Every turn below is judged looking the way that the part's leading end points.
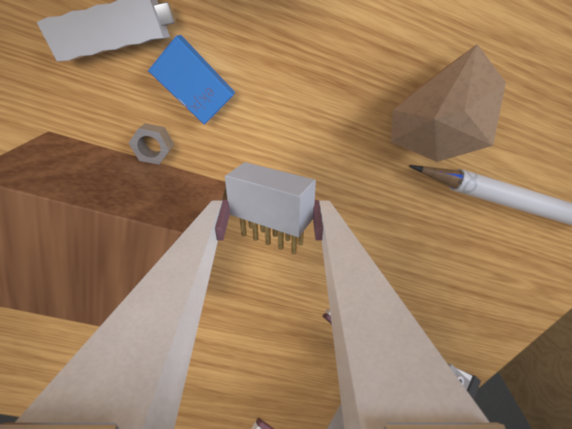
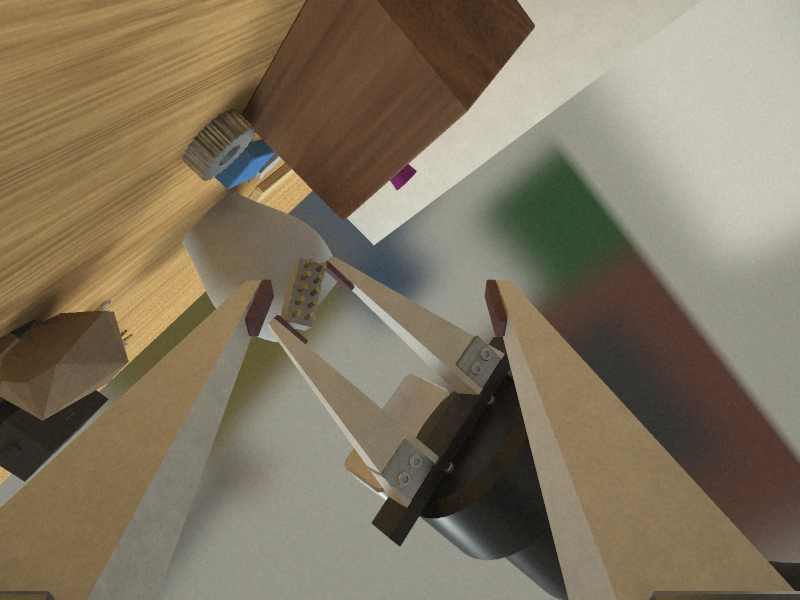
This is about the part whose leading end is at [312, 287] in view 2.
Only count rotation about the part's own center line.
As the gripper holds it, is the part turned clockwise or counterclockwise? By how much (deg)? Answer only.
Clockwise, 28°
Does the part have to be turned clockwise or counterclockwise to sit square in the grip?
Counterclockwise
